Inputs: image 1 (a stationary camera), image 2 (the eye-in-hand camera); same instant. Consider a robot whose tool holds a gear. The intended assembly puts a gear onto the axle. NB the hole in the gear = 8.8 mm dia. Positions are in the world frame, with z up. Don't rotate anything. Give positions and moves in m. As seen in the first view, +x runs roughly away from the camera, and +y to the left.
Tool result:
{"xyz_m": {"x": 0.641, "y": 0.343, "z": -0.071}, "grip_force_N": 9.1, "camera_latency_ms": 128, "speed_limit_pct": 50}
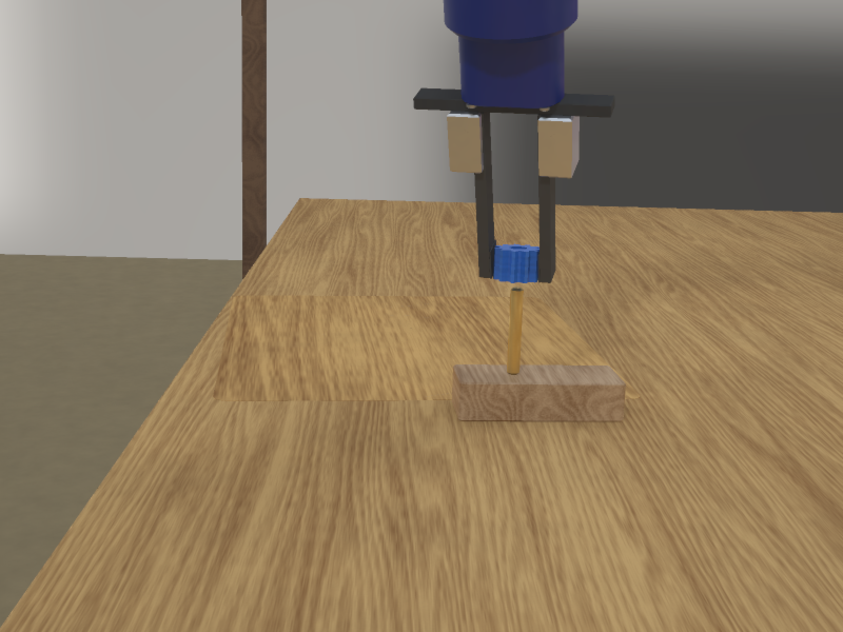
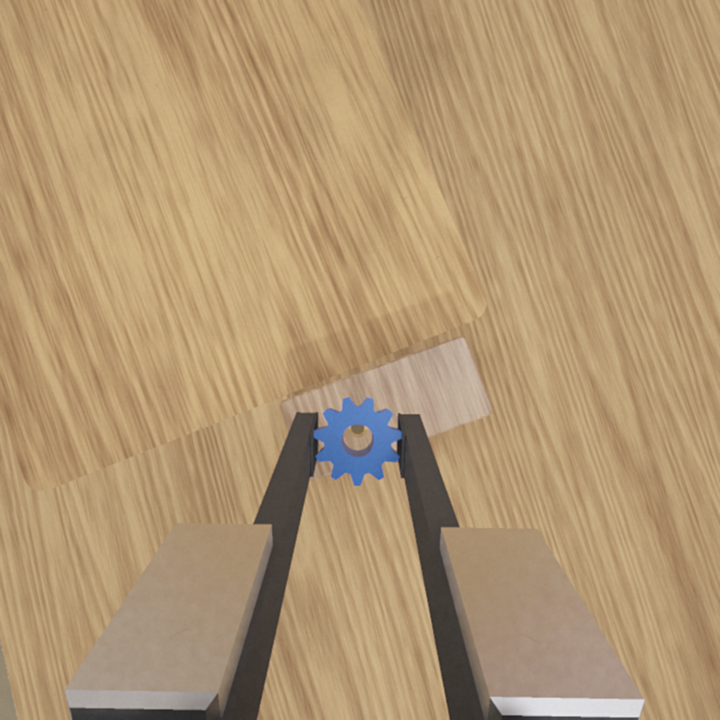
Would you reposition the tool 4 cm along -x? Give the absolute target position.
{"x": 0.601, "y": 0.343, "z": -0.071}
